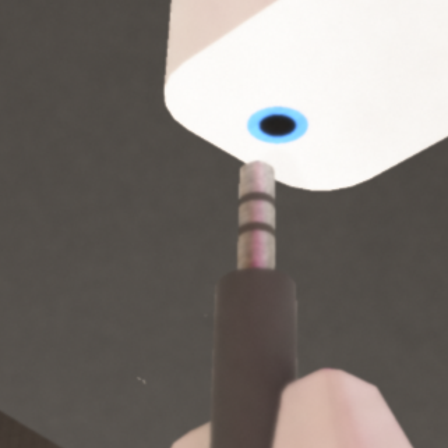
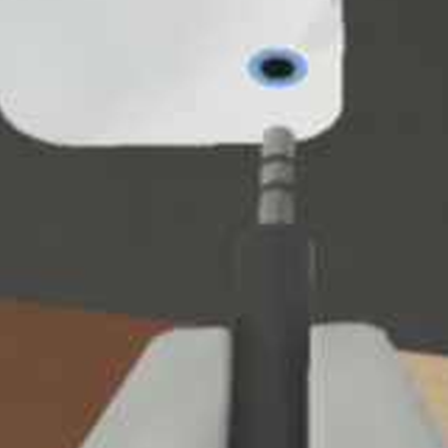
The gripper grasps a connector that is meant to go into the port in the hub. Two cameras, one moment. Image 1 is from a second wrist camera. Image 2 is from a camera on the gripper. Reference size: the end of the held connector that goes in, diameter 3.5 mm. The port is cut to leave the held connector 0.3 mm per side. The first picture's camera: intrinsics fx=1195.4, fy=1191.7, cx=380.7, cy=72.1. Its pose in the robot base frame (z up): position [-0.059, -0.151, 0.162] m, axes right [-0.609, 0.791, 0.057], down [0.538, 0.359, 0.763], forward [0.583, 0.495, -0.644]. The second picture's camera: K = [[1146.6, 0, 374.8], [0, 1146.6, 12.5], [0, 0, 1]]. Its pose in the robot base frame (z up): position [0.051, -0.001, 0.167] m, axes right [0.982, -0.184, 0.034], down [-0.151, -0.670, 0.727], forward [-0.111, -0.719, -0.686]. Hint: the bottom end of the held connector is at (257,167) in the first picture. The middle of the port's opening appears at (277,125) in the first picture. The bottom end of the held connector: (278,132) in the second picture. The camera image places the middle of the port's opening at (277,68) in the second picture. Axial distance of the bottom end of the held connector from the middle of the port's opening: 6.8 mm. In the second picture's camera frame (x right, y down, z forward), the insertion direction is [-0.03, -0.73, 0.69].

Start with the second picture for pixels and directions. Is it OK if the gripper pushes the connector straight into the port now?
No. Move the connector 2.7 mm to the near side. Then guide it straight in.
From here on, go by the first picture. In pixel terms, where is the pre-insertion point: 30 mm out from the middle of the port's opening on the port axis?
(277,387)
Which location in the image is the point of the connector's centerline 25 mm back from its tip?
(254,397)
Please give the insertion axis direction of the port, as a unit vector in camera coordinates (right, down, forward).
[-0.06, -0.76, 0.64]
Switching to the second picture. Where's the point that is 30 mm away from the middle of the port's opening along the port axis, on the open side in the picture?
(270,311)
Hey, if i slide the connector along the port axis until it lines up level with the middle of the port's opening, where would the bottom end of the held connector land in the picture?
(280,84)
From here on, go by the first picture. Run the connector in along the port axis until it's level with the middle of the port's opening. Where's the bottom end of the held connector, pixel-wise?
(258,114)
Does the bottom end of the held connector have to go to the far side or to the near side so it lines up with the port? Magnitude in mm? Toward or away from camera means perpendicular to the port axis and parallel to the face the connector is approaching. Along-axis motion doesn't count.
far side, 1.8 mm
